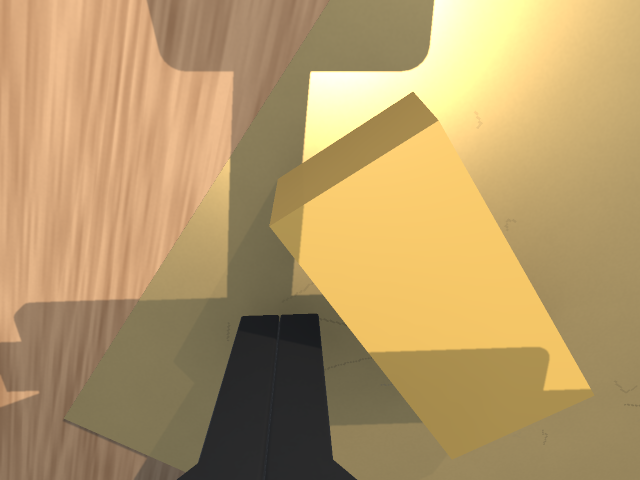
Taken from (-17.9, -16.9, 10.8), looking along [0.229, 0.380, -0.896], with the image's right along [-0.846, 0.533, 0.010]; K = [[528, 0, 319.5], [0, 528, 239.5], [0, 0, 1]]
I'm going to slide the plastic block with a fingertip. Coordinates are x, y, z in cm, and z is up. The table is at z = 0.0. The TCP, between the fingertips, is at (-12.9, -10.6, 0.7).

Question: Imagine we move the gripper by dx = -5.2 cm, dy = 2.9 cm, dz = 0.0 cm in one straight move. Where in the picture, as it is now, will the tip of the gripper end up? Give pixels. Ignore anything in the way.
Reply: (536, 341)

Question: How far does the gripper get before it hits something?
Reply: About 1.0 cm

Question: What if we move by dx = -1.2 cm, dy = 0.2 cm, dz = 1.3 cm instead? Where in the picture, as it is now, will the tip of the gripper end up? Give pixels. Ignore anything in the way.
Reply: (330, 377)

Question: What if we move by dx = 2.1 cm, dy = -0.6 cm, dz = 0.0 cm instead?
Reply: (198, 375)

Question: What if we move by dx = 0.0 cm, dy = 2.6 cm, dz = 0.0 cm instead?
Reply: (339, 422)
